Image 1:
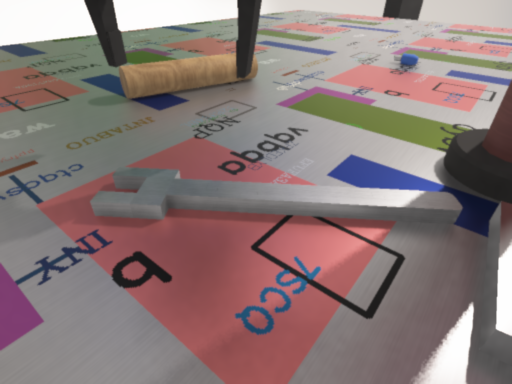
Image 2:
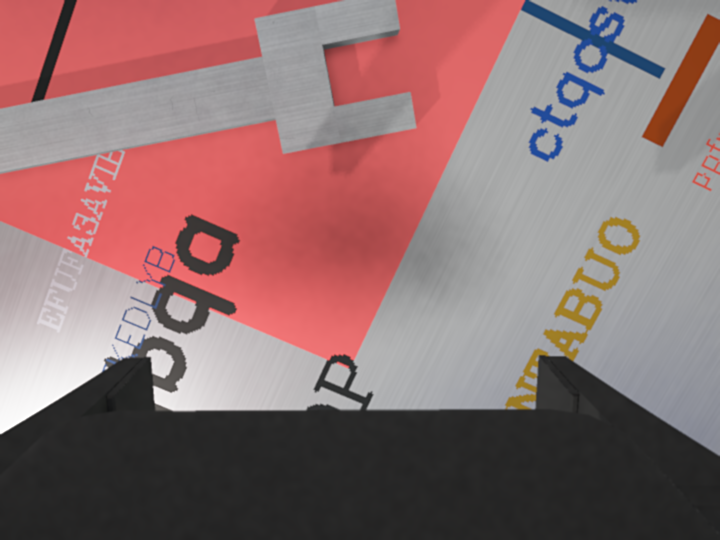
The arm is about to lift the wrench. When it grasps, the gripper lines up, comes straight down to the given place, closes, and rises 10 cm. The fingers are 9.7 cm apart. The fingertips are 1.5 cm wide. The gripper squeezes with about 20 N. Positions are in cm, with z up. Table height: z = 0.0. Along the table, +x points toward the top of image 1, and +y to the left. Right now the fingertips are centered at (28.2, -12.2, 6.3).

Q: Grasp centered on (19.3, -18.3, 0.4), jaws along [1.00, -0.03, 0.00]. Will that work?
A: Yes
